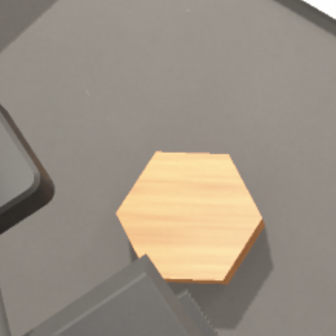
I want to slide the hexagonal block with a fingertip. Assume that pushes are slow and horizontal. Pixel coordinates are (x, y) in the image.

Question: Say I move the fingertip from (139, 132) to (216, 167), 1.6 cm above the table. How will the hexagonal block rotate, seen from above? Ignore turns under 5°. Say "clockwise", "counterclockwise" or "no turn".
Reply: clockwise
